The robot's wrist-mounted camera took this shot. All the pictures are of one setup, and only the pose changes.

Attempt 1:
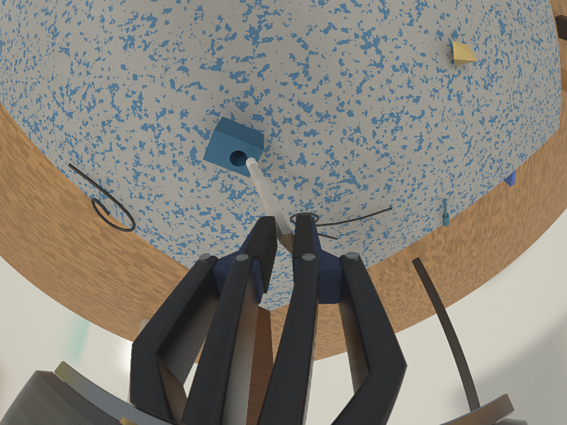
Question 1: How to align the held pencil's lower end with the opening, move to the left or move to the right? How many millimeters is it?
11.8 mm left
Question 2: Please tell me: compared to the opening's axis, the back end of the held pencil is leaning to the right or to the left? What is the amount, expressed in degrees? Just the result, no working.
12° right

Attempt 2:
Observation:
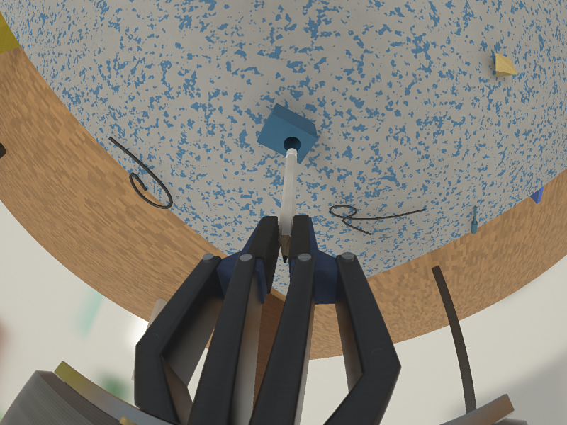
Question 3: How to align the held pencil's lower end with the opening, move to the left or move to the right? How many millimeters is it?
0.3 mm left
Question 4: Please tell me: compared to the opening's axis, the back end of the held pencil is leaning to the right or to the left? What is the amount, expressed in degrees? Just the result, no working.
0°
